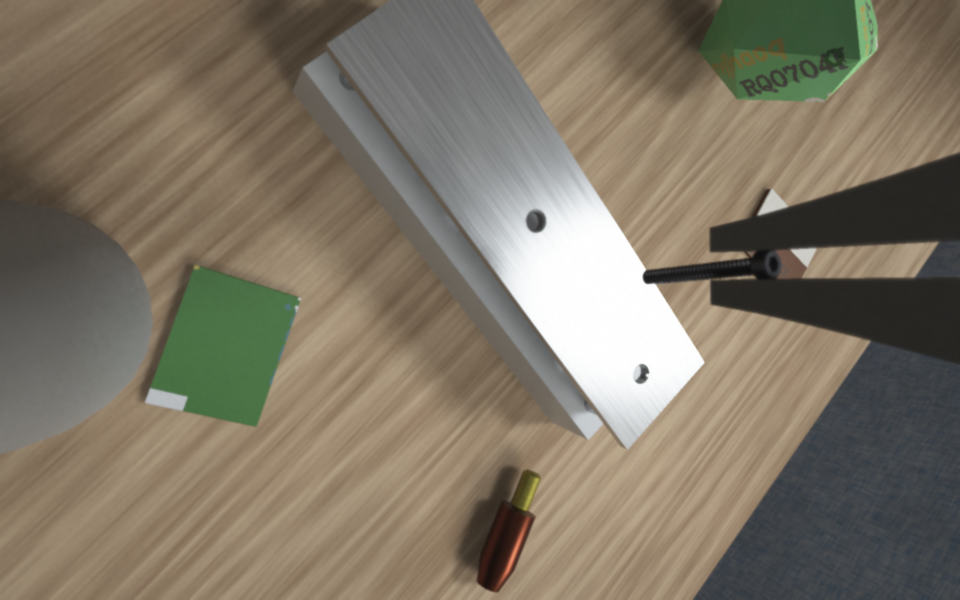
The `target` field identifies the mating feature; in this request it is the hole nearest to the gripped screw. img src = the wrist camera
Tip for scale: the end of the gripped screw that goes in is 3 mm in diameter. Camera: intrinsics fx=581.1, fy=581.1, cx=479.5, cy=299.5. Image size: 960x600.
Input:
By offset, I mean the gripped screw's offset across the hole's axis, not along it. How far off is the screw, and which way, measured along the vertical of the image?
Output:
12.1 mm toward the bottom
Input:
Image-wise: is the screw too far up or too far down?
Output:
Too far down
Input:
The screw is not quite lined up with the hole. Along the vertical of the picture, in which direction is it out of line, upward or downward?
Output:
Downward
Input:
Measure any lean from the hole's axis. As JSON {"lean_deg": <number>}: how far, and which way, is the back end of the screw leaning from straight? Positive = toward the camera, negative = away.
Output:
{"lean_deg": -7}
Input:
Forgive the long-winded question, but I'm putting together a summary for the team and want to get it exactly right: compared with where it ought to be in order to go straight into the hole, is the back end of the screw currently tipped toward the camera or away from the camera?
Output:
Away
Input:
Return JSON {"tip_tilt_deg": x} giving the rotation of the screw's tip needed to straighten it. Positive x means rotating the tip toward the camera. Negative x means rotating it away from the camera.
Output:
{"tip_tilt_deg": -7}
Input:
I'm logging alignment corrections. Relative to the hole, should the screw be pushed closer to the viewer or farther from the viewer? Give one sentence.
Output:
It should be pushed closer to the viewer.
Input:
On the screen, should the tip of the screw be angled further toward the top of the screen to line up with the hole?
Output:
Yes
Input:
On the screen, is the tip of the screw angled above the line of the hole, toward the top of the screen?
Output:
No
